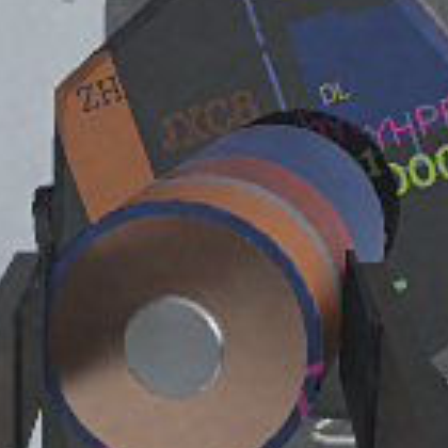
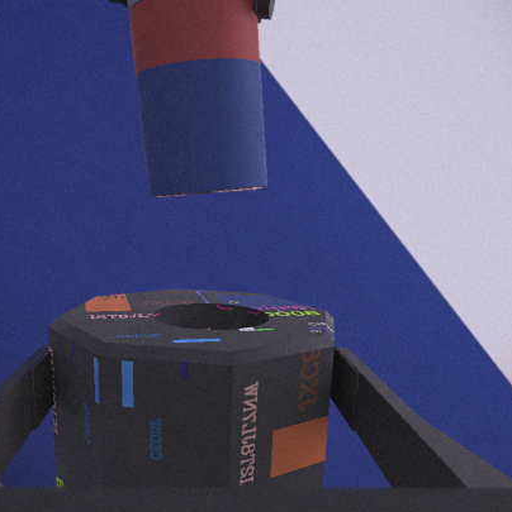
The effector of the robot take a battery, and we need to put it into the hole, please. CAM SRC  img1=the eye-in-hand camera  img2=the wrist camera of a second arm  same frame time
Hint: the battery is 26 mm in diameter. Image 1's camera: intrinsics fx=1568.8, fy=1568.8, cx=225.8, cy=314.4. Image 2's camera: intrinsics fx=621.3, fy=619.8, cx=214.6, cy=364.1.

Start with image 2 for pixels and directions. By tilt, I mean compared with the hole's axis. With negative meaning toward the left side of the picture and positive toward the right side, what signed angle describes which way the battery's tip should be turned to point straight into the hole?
-6°

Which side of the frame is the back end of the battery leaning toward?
Left

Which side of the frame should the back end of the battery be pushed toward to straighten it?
Right

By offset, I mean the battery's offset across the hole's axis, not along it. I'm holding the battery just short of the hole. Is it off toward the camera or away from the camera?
It's off away from the camera.

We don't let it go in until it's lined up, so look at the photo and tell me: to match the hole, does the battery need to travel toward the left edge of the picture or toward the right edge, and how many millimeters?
Toward the right edge, 1.2 mm

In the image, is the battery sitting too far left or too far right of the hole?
Left
